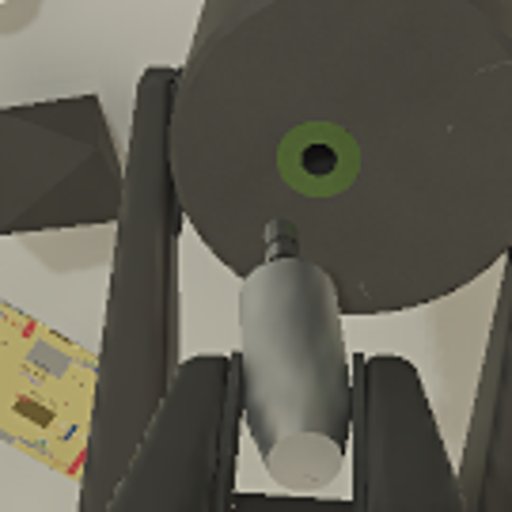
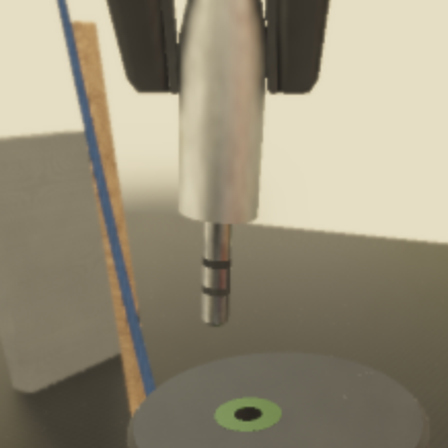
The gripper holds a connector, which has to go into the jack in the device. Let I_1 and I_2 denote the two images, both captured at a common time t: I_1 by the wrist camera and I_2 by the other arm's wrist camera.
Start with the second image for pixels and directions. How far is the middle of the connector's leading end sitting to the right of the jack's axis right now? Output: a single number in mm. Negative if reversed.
-3.7
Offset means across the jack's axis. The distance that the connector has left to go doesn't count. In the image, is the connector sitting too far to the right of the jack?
No
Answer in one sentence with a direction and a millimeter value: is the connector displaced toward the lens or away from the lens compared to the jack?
It is displaced 0.9 mm toward the lens.
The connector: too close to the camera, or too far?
Too close
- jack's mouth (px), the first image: (318, 159)
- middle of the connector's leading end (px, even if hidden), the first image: (280, 230)
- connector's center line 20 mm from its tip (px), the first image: (291, 334)
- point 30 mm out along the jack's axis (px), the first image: (309, 301)
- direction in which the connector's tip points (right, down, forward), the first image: [-0.09, -0.56, 0.83]
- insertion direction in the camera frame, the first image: [0.02, -0.57, 0.82]
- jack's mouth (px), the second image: (248, 414)
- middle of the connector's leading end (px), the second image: (215, 322)
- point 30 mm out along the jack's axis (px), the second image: (235, 199)
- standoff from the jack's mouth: 14.7 mm
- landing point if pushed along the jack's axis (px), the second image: (222, 418)
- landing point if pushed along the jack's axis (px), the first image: (287, 167)
